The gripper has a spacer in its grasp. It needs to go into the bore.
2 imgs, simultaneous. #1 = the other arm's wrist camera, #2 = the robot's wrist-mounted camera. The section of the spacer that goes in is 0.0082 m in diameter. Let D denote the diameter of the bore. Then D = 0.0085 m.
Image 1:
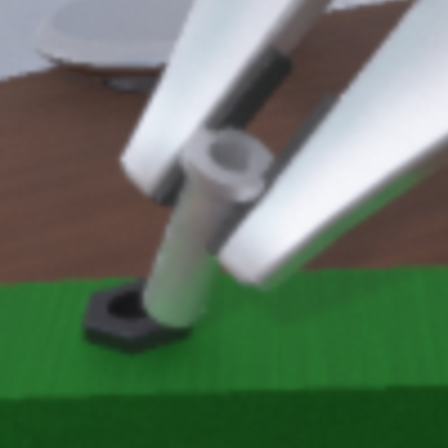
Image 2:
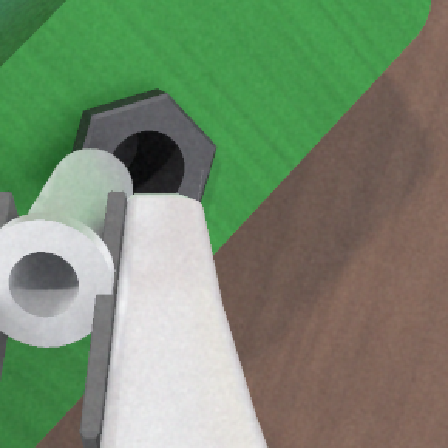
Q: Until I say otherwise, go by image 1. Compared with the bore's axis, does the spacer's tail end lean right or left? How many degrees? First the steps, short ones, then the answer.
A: Tip at (172, 303)
20 mm back along its center line: (216, 193)
If it were straight, that would be at (157, 164)
The difference has a component of 53.5 px right
At about 8.1 px/mm, that's 53.5 / 8.1 = 6.6 mm
Its tail end leans asin(6.6 / 20) = 19° that way, so its tip points left
Answer: Right, 19°
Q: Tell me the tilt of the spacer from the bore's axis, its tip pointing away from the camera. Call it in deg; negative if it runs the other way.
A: +19
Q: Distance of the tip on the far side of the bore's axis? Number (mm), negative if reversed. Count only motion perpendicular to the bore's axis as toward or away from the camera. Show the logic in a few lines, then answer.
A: Image 1: tip at (172, 303), bore at (137, 304)
Image 2: tip at (92, 188), bore at (146, 170)
Let g be the gap along the axis, d the offset away from image 1's camera, and s the offset to the right in image 1
s ≈ 4.8 mm
In image 1 it looks -0.4 mm out along the axis: 0.88 g + 0.47 d - 0.01 s = -0.4
In image 2 it looks -3.7 mm out along the axis: 0.41 g + 0.91 d - 0.07 s = -3.7
Solving: g = 2.1 mm, d = -4.6 mm
Answer: -4.6
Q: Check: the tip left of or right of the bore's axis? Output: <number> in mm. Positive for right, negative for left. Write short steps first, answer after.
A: Tip at (172, 303), bore at (137, 304)
Gap along the axis ≈ 2.0 mm
Pushed straight in, it lands at (174, 316)
Its miss has a component of 35.2 px right
Scale that way ≈ 7.41 px/mm
Offset = 35.2 / 7.41 = 4.8 mm
Answer: +4.8
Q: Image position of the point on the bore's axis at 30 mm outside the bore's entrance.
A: (111, 97)
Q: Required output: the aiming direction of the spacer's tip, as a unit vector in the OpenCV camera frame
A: [-0.22, 0.59, 0.78]
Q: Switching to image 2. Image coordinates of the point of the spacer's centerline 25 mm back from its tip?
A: (46, 279)
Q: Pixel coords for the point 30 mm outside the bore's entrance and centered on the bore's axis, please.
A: (272, 247)
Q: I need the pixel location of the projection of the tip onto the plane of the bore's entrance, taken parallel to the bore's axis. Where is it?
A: (85, 183)
